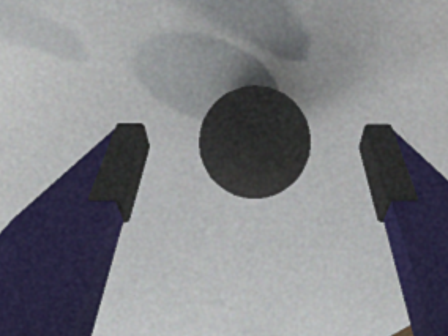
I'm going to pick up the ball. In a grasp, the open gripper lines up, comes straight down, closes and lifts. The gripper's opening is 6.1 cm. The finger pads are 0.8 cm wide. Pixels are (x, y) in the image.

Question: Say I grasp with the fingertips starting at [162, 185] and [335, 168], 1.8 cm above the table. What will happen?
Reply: A finger catches its edge, and pushes it aside.
